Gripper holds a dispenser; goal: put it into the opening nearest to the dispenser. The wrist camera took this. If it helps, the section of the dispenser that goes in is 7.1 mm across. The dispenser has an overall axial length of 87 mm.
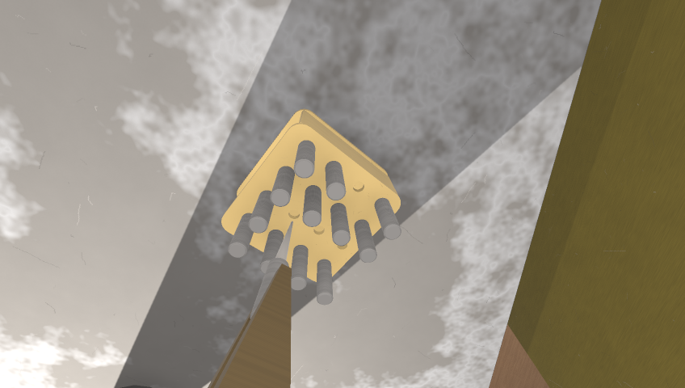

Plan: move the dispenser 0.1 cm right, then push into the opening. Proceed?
No. Swing the dispenser's rear end 4° right, pivoting on its tip. Then make that move, and push it straight in.
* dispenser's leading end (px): [292, 221]
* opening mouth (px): [294, 214]
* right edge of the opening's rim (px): [299, 214]
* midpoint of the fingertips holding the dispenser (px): [276, 279]
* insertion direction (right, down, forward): [-0.08, -0.44, 0.89]
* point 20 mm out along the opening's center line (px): [292, 228]
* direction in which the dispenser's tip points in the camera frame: [0.00, -0.44, 0.90]
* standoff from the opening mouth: 1.2 cm
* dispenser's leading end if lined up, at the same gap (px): [292, 222]
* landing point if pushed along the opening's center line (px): [293, 213]
